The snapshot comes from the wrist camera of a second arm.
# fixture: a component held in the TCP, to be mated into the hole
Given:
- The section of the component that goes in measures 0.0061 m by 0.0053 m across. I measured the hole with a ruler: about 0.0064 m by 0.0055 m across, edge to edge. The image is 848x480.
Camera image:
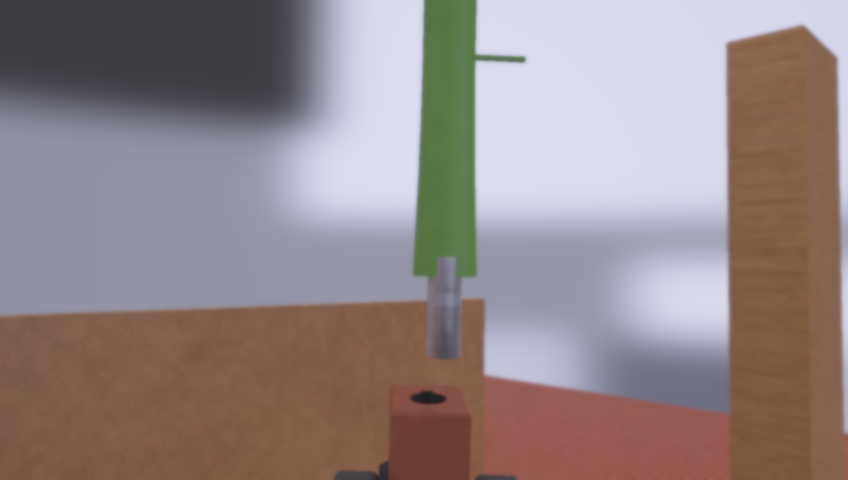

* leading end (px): (443,356)
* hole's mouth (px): (428,398)
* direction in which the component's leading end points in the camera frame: [-0.02, 1.00, -0.01]
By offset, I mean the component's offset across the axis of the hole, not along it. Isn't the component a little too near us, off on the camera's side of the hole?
Yes
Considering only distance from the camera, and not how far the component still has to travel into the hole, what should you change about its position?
Move it farther from the camera
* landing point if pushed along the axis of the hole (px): (441,403)
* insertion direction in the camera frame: [-0.03, 1.00, 0.09]
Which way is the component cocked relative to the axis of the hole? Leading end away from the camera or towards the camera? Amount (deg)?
towards, 5 degrees
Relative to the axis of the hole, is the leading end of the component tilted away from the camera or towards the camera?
towards
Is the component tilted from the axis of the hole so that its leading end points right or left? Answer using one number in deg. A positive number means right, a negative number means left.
1
